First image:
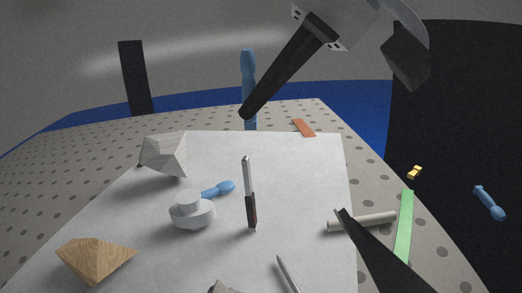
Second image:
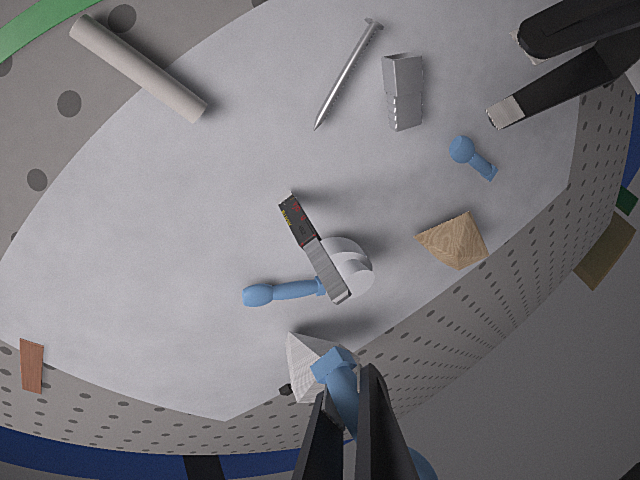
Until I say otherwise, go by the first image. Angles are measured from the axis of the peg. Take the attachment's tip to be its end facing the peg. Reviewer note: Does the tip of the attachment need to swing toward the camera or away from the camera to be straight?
The tip needs to swing 5° toward the camera.

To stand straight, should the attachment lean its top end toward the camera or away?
away

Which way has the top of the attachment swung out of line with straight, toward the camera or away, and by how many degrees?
Toward the camera, 5°

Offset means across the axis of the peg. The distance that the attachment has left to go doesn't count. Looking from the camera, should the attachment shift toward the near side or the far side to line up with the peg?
Near side

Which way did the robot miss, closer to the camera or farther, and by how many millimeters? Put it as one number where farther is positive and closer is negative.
+15.3 mm

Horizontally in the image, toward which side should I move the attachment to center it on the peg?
The left.

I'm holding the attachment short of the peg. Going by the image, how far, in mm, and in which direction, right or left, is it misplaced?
8.6 mm, right

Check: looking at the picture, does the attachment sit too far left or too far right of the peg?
Too far right

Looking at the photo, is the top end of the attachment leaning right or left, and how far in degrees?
Right, 2°

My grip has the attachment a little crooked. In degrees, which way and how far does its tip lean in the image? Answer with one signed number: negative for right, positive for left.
2°

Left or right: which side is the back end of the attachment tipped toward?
Right

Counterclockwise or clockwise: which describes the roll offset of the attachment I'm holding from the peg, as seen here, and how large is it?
Counterclockwise, 7°.

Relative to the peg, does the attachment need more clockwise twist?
Yes.

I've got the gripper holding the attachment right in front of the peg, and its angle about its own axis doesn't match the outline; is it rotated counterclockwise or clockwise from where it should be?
It's rotated 7° counterclockwise from where it should be.
